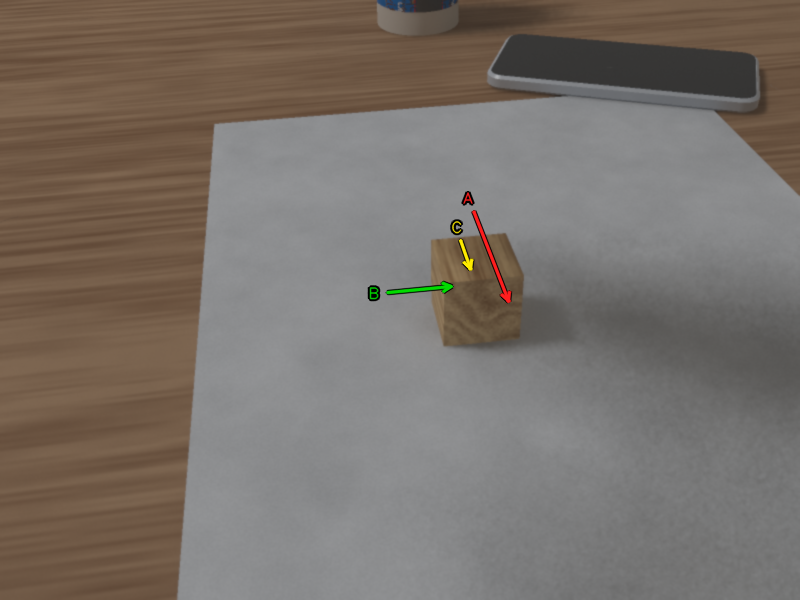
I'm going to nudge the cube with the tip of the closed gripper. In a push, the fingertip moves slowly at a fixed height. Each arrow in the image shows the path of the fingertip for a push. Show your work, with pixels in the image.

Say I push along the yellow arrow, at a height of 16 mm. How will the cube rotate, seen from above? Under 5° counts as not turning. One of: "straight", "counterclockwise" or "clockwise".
Center of mass: (475, 289)
Path: (460, 240) to (470, 268)
The line of the push goes through the center of mass.
That leaves almost no lever to turn it.
Answer: straight
